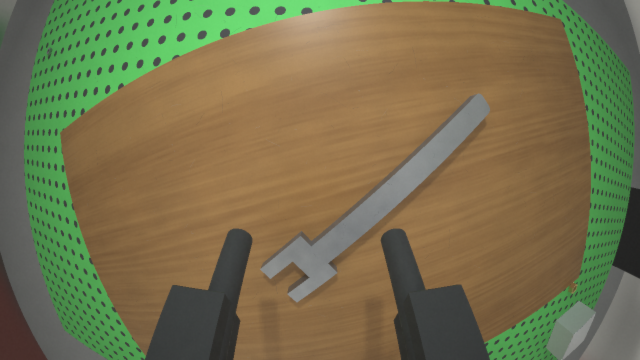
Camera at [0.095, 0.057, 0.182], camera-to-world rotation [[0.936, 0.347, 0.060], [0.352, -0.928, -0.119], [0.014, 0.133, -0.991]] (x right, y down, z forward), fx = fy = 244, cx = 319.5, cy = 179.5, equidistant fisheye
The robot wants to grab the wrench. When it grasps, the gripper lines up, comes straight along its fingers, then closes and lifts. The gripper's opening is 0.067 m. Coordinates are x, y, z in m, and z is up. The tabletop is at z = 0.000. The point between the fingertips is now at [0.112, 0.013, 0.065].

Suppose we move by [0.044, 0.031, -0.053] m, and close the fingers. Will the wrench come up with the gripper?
No

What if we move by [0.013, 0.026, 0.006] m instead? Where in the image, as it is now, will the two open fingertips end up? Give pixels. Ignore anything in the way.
[290, 205] and [425, 203]

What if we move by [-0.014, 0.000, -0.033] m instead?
[245, 212] and [348, 213]

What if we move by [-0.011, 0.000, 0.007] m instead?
[229, 235] and [365, 237]

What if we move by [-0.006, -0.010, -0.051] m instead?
[258, 221] and [350, 222]

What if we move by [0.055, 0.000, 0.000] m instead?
[350, 272] and [458, 262]

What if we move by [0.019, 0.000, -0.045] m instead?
[293, 224] and [388, 223]

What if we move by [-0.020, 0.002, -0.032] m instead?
[237, 207] and [341, 207]
